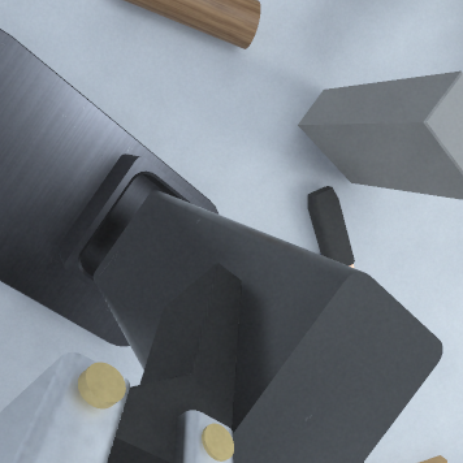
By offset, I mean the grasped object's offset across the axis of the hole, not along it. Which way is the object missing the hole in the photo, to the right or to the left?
It's missing it to the left.

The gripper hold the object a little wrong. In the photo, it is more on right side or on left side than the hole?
Left side

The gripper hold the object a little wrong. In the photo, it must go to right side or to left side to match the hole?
Right side

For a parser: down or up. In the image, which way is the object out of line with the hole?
down

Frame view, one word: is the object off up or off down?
down

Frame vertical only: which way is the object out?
Toward the bottom
